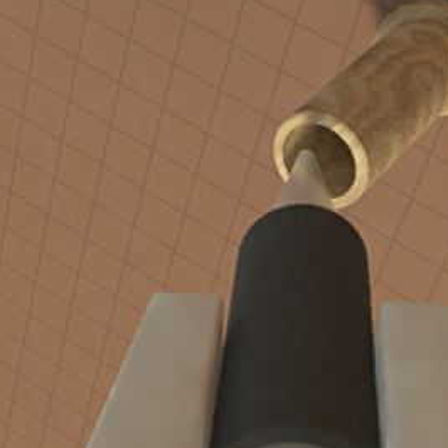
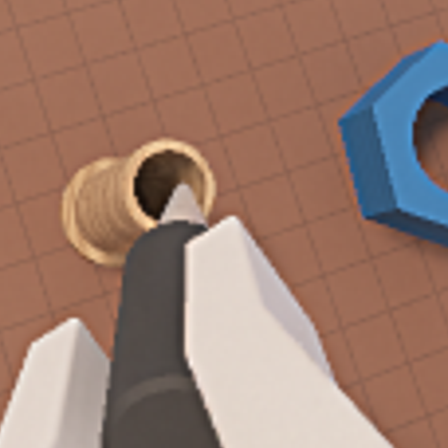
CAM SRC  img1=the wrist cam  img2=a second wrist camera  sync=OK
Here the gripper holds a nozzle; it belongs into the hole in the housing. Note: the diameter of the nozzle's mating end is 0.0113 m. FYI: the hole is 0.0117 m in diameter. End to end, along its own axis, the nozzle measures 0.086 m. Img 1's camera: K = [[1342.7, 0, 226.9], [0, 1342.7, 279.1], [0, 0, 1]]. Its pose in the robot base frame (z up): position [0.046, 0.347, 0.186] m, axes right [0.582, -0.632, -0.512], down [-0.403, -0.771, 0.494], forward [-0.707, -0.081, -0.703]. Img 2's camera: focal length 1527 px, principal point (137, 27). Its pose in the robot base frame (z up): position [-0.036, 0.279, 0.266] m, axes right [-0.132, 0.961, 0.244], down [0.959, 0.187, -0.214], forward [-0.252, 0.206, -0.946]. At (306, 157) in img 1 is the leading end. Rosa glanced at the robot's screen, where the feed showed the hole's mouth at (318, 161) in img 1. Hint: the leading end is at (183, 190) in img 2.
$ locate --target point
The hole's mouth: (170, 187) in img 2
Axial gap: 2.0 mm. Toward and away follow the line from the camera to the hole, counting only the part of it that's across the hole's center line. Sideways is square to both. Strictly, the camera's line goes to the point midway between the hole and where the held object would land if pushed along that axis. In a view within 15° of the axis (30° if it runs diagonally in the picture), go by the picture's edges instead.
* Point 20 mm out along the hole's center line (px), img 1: (246, 228)
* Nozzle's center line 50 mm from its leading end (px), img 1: (300, 315)
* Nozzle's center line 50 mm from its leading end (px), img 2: (179, 313)
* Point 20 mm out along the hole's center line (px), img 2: (207, 171)
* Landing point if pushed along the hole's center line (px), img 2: (179, 192)
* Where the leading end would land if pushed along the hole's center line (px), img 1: (313, 151)
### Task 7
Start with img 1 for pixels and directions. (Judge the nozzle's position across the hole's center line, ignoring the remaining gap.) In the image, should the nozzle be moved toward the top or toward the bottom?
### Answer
Bottom
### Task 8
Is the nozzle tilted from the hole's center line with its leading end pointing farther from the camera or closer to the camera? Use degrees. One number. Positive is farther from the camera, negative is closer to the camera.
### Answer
25
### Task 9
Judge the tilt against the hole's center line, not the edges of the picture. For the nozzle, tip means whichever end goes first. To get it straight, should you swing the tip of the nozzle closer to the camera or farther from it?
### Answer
closer
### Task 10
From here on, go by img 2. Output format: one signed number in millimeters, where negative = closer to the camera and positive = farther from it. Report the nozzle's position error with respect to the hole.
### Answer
1.1
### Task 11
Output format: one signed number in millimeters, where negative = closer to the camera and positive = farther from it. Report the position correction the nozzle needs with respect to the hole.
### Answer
-1.1
